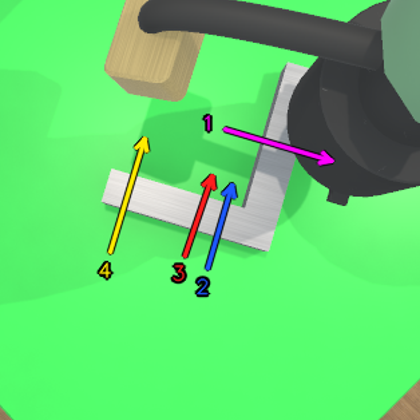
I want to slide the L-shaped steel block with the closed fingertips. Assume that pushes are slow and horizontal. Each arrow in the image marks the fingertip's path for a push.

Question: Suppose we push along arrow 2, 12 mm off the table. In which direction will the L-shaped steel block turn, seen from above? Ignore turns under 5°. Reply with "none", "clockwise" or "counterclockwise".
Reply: none
